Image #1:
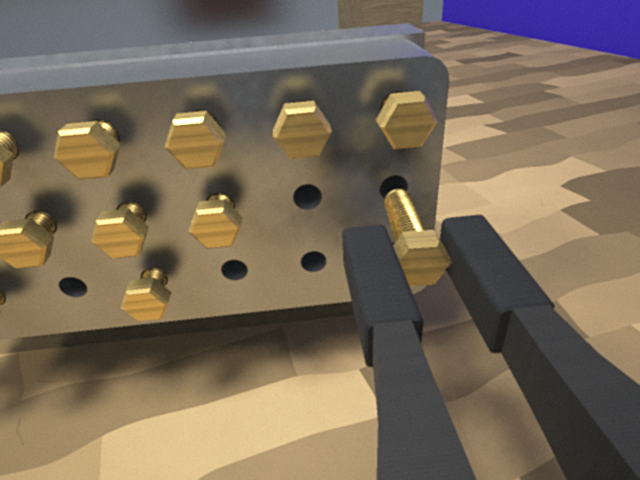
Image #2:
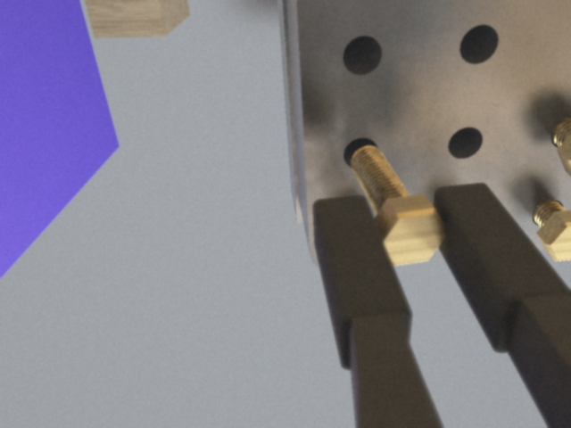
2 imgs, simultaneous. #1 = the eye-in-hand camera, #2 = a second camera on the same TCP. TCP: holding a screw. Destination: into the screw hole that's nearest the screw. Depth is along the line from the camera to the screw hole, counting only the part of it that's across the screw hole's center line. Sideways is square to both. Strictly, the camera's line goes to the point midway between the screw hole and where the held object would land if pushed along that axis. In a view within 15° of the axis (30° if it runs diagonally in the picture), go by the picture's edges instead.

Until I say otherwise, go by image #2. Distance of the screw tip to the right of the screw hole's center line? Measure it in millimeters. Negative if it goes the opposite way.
+0.6
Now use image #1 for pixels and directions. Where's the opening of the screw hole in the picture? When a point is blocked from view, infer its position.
(393, 188)
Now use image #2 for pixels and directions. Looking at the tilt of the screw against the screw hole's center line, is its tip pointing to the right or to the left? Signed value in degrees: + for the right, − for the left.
-3.3
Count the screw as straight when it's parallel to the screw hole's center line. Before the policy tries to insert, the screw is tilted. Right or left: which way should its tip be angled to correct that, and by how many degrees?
Right, 3.3 degrees
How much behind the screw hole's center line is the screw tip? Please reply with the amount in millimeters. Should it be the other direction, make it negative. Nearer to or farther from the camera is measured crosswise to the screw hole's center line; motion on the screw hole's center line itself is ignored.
-1.1
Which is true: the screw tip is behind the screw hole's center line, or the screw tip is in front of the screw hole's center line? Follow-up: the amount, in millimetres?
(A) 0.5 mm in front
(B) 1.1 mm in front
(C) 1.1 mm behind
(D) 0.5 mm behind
B
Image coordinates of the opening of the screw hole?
(361, 153)
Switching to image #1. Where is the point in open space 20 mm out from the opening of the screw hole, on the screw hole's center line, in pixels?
(411, 222)
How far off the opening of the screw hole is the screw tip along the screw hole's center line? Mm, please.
5.6 mm
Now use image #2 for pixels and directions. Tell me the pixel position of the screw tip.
(366, 160)
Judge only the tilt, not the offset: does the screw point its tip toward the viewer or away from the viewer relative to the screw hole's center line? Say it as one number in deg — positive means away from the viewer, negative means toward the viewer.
-1.8
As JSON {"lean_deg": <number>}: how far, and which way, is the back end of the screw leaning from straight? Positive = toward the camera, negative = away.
{"lean_deg": -1.8}
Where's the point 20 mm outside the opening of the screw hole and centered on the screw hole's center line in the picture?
(380, 196)
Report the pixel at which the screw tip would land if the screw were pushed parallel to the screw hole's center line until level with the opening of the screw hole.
(361, 149)
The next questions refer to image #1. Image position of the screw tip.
(397, 200)
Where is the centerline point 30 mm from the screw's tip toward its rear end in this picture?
(419, 261)
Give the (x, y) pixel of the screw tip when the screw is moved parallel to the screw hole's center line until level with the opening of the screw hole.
(393, 191)
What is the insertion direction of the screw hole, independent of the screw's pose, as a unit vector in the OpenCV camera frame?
[-0.09, -0.55, 0.83]
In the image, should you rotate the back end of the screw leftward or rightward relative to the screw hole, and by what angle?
Rightward, 3.2°
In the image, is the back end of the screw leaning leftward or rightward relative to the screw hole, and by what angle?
Leftward, 3.2°
